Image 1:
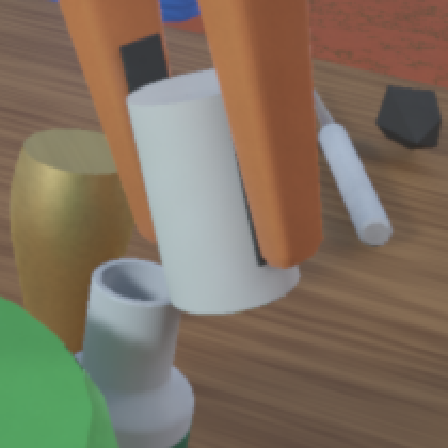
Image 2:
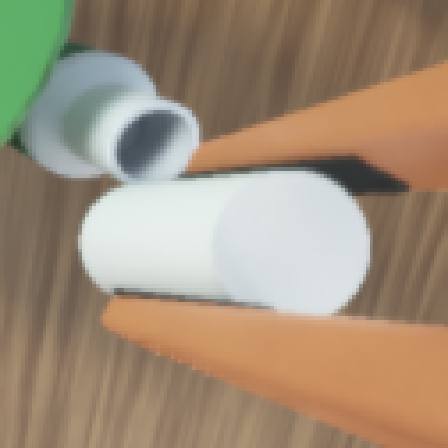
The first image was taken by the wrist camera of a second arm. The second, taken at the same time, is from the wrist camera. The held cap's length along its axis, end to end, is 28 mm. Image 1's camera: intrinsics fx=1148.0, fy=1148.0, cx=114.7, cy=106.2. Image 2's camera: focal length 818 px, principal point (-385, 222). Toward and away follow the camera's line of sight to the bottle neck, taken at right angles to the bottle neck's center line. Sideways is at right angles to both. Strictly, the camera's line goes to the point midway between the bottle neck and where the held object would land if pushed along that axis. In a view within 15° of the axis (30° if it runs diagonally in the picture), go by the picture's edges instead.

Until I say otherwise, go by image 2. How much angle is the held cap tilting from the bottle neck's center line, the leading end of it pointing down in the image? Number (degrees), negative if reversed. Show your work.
Leading end at (139, 243)
20 mm back along its center line: (237, 245)
If it were straight, that would be at (228, 302)
The difference has a component of 55.1 px up in the image
At about 8.58 px/mm, that's 55.1 / 8.58 = 6.4 mm
Its tail end leans asin(6.4 / 20) = 19° that way, so its leading end points down in the image
=> 19

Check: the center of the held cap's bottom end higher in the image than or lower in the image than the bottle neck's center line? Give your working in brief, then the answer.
Leading end at (139, 243), bottle neck at (154, 145)
Gap along the axis ≈ 4.1 mm
Pushed straight on, it lands at (124, 233)
Its miss has a component of 92.3 px down in the image
Scale that way ≈ 7.14 px/mm
Offset = 92.3 / 7.14 = 12.9 mm
=> lower
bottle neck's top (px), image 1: (138, 280)
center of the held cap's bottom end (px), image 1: (234, 287)
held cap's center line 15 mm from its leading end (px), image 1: (212, 182)
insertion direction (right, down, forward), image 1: [-0.12, 0.93, 0.34]
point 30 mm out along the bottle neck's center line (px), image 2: (307, 214)
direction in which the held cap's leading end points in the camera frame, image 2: [0.03, 0.01, 1.00]
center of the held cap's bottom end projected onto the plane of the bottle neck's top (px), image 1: (229, 314)
